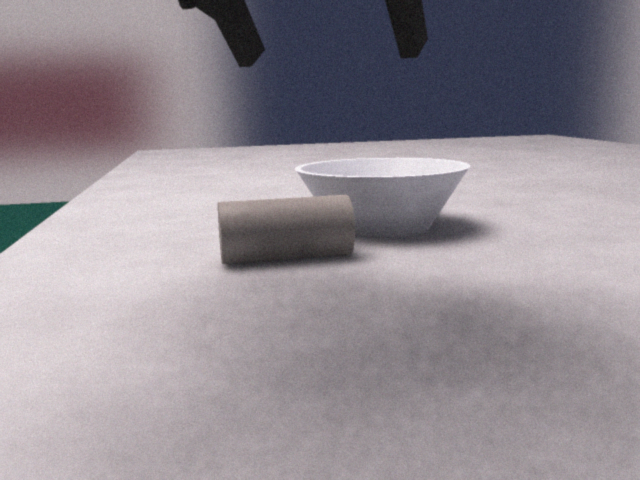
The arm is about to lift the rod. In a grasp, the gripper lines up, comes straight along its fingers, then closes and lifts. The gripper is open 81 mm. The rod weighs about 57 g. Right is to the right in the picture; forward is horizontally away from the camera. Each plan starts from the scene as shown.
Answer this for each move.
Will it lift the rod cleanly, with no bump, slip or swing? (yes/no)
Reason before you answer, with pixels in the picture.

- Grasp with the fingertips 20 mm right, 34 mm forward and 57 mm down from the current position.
Open fingertips: (303, 161) and (436, 165)
Their height above the table: 51 mm
Way in: clear.
Between the pads: nothing. They close 23 mm to the side of it.
Answer: no

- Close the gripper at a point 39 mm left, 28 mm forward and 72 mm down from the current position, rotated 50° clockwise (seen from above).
Open fingertips: (253, 187) and (264, 209)
Their height above the table: 35 mm
Way in: clear.
The fingers overlap it by 3 mm from their tips.
They meet a corner or a slope.
That's too steep for friction to hold.
Answer: no
